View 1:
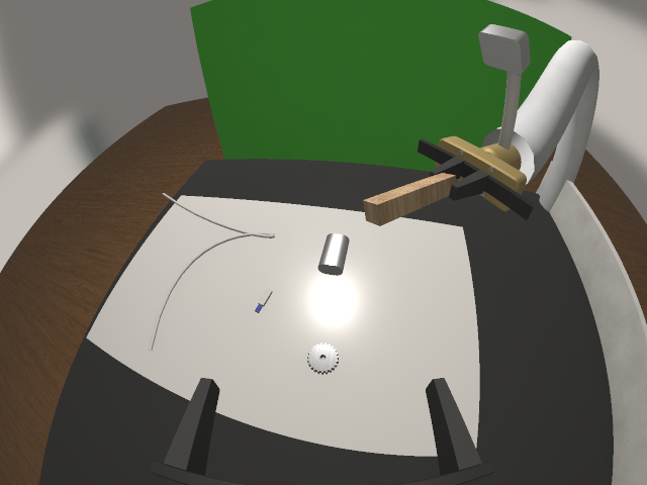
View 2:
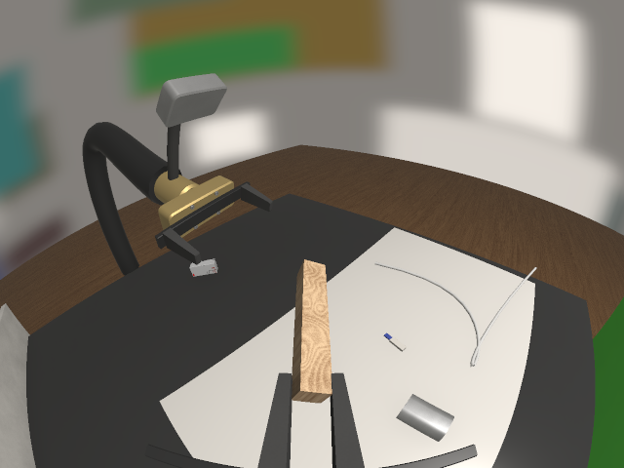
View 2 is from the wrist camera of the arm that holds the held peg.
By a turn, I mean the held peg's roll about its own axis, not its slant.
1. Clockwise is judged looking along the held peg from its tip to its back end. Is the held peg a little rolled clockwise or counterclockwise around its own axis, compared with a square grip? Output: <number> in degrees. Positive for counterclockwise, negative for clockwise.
20
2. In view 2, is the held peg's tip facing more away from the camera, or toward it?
Away
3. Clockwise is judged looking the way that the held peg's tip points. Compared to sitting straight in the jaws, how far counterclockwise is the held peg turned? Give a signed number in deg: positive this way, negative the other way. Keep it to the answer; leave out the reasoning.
-20
